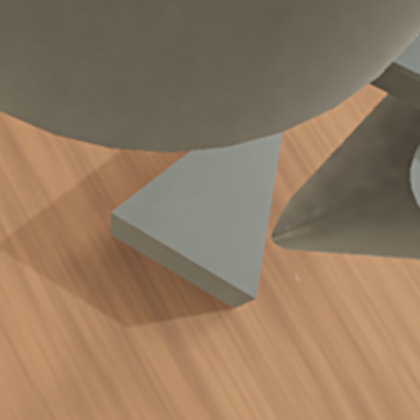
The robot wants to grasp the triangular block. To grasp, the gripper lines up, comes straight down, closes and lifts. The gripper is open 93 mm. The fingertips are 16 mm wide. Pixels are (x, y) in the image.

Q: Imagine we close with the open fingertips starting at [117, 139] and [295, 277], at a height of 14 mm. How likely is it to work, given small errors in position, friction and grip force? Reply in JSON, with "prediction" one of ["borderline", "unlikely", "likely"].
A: {"prediction": "likely"}
